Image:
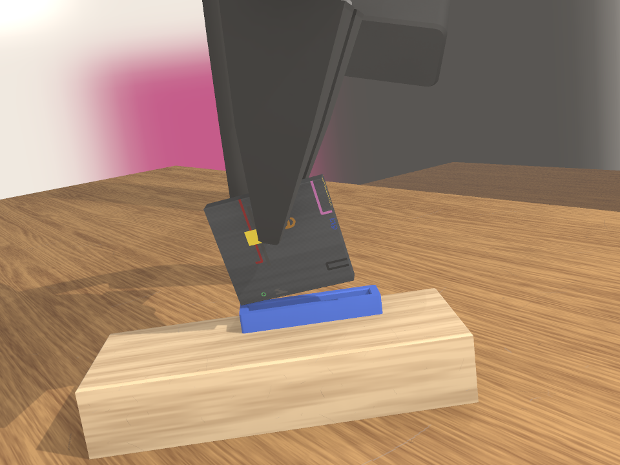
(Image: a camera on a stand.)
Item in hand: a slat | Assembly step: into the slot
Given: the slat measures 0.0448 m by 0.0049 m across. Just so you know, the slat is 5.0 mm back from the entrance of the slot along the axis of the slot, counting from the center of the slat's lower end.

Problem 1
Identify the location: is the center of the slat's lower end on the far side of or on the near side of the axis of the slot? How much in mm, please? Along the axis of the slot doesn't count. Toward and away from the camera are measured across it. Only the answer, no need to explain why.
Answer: Near side, 2.5 mm

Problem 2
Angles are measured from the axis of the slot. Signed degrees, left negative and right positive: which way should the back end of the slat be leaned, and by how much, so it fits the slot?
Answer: +11°

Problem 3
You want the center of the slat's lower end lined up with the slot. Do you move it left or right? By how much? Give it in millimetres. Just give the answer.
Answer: Right, 4.0 mm

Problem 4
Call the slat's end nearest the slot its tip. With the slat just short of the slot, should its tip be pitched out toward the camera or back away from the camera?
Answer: Out toward the camera

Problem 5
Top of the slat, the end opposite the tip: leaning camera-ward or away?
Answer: Camera-ward

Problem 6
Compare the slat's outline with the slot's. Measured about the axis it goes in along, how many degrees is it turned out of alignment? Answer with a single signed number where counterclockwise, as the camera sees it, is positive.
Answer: -12 degrees
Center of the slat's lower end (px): (297, 290)
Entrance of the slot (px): (309, 299)
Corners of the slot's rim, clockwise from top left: (248, 305), (368, 288), (370, 293), (248, 310)
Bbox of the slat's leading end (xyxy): [241, 274, 354, 305]
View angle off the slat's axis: 65 degrees
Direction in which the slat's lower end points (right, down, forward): [0.30, 0.89, 0.36]
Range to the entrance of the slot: 26.9 cm
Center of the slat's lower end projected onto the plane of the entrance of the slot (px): (299, 302)
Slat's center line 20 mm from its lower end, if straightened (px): (290, 239)
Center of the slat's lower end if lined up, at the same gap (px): (307, 287)
